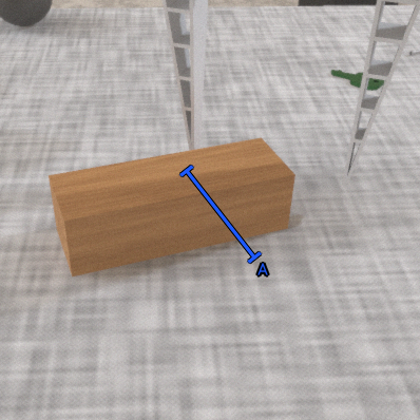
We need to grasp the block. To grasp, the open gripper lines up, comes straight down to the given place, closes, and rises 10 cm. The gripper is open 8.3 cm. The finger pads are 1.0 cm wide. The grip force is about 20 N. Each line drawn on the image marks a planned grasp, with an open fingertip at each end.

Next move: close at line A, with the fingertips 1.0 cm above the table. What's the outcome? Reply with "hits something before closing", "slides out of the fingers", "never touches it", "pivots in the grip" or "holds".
holds
